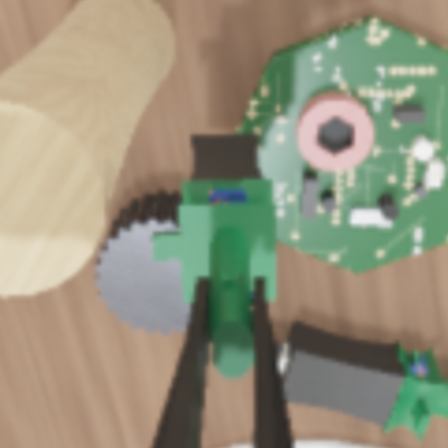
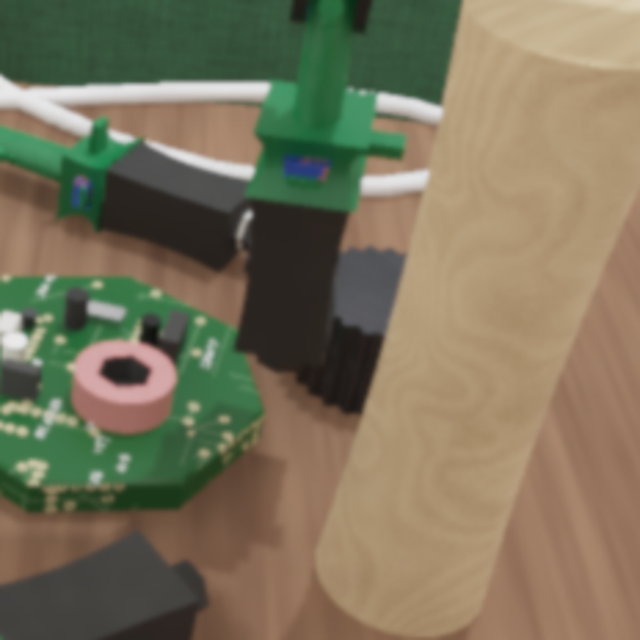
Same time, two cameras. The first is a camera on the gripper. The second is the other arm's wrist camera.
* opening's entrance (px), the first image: (335, 135)
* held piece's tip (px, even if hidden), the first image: (225, 159)
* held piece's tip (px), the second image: (280, 359)
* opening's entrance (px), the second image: (125, 371)
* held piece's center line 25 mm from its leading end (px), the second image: (297, 242)
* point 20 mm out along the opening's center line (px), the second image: (136, 283)
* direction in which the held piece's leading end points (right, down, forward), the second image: [-0.01, 0.78, 0.62]
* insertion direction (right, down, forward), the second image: [-0.06, 0.77, 0.64]
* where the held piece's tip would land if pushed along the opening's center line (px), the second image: (273, 392)
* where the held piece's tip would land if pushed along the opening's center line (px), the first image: (226, 148)
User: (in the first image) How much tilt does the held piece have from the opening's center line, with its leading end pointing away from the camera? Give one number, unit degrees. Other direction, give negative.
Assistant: -0.6
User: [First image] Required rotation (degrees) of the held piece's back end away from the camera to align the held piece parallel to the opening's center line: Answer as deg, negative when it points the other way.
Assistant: -0.6
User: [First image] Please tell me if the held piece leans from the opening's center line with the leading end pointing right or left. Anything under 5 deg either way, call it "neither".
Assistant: neither
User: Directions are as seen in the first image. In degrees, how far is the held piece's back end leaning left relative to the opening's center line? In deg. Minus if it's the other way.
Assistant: -3.0
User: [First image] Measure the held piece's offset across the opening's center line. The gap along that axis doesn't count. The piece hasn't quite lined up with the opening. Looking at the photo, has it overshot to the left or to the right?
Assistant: It has overshot to the left.
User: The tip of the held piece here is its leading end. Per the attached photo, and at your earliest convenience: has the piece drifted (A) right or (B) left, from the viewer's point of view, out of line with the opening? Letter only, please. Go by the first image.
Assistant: B
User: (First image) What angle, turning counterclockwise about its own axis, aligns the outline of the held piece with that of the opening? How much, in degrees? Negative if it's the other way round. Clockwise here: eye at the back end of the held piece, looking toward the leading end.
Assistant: -1.4
